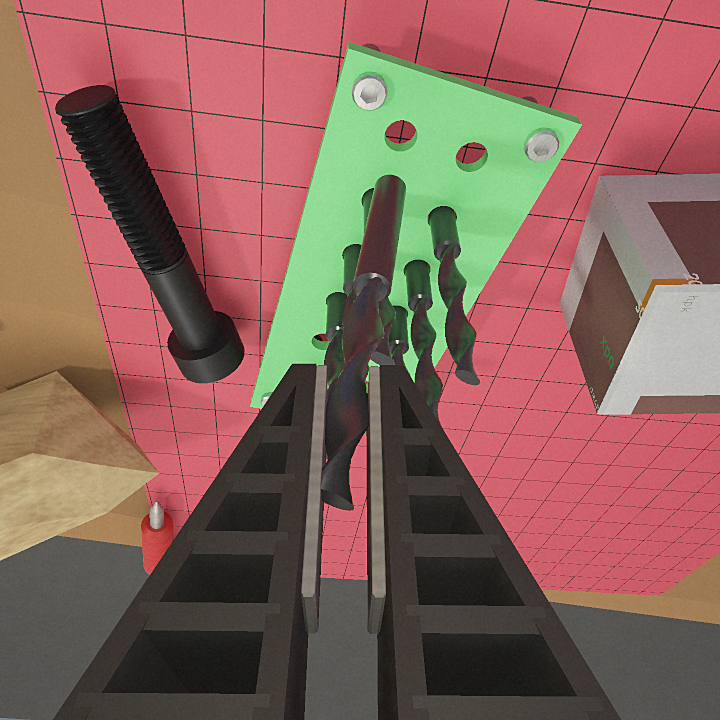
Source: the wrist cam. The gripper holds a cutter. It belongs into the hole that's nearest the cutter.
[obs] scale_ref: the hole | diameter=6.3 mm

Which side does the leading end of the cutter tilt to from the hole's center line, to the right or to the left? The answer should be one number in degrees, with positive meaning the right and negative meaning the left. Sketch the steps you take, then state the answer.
Leading end at (390, 187)
50 mm back along its center line: (346, 427)
If it were straight, that would be at (405, 430)
The difference has a component of 59.3 px to the left
At about 8.94 px/mm, that's 59.3 / 8.94 = 6.6 mm
Its rear end leans asin(6.6 / 50) = 8° that way, so its leading end points to the right
So: 8
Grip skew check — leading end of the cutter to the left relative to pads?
No
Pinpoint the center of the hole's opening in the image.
(400, 136)
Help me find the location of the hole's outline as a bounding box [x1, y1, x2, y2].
[384, 120, 417, 151]
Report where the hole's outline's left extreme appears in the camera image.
(384, 138)
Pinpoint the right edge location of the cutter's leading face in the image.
(403, 186)
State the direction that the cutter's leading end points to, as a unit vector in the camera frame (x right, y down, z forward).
[0.13, -0.73, 0.67]
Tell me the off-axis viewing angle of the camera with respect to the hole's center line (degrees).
27 deg
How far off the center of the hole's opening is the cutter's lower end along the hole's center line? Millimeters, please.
17.6 mm
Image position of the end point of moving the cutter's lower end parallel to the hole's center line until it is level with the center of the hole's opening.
(387, 136)
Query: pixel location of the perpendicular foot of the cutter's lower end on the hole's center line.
(405, 186)
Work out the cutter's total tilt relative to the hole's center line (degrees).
8 deg
